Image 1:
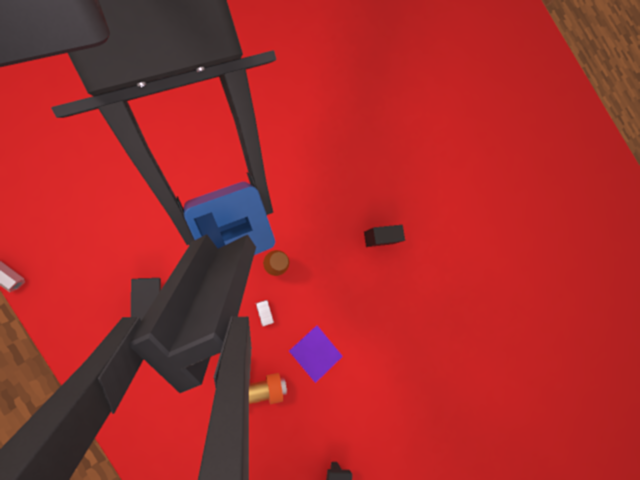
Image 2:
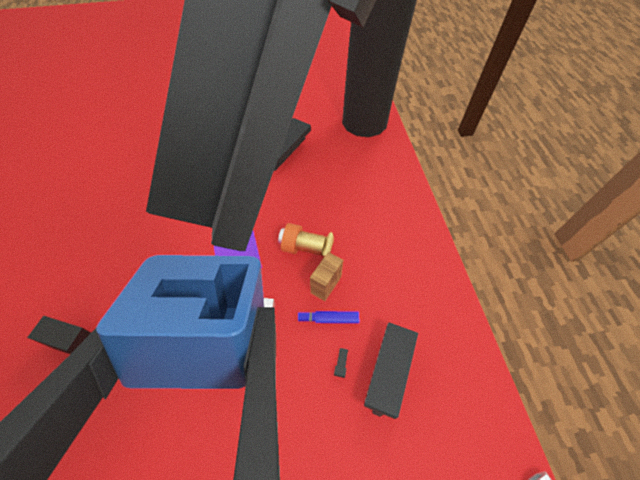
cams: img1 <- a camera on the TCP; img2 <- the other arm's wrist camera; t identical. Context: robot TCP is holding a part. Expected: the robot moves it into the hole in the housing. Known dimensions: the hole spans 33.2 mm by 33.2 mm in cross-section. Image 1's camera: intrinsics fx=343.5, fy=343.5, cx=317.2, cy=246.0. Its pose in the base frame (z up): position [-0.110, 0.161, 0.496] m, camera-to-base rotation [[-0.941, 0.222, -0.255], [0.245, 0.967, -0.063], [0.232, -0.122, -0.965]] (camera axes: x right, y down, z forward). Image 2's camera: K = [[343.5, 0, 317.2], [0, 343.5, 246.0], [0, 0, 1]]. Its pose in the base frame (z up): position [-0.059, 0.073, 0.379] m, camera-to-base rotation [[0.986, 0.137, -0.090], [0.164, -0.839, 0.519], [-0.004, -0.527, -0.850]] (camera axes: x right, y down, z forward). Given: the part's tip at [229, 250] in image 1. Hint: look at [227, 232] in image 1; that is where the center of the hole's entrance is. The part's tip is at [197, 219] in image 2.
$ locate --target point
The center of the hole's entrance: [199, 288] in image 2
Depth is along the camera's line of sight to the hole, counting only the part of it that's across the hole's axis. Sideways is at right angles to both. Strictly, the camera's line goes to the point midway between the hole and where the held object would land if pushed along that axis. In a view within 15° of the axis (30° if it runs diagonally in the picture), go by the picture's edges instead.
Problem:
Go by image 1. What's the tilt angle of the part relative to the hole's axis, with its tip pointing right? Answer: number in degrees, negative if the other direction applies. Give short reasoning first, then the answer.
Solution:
Tip at [229, 250]
50 mm back along its center line: [209, 301]
If it were straight, that would be at [243, 282]
The difference has a component of 39.4 px left
At about 2.17 px/mm, that's 39.4 / 2.17 = 18.2 mm
Its tail end leans asin(18.2 / 50) = 21° that way, so its tip points right
=> 21
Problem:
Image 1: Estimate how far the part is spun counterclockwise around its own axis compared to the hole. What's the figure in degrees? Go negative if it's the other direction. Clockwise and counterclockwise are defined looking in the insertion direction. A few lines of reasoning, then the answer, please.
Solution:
Across its tip, its midline runs from [215, 231] to [243, 268]
Matched to the hole, that would run from [220, 229] to [238, 270]
So it's rolled about 13° counterclockwise
=> 13
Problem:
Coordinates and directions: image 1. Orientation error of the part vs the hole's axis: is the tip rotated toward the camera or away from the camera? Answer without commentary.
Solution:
toward
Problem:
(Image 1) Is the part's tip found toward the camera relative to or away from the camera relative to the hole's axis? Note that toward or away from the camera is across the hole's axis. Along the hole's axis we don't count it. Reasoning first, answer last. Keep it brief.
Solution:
Image 1: tip at [229, 250], hole at [227, 232]
Image 2: tip at [197, 219], hole at [199, 288]
Let g be the gap along the axis, d the offset away from image 1's camera, and s the offset to the right in image 1
s ≈ -3.5 mm
In image 1 it looks 10.7 mm out along the axis: 0.29 g + 0.96 d + 0.02 s = 10.7
In image 2 it looks 23.6 mm out along the axis: 0.79 g + 0.57 d + 0.21 s = 23.6
Solving: g = 29.0 mm, d = 2.4 mm
=> away
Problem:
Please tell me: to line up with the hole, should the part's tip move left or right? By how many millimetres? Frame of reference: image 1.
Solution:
right, 3.5 mm
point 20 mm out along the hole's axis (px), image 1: [231, 240]
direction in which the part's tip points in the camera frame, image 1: [-0.03, -0.47, 0.88]
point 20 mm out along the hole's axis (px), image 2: [189, 244]
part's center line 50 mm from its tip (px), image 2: [236, 71]
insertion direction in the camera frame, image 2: [-0.02, 0.84, 0.54]
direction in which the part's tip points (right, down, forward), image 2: [-0.38, 0.82, 0.44]
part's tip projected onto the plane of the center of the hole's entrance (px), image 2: [209, 283]
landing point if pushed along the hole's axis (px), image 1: [224, 237]
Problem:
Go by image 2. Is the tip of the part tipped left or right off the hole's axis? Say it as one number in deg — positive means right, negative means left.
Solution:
-21
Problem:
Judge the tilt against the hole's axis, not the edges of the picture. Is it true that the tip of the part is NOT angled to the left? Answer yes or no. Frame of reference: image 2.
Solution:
no
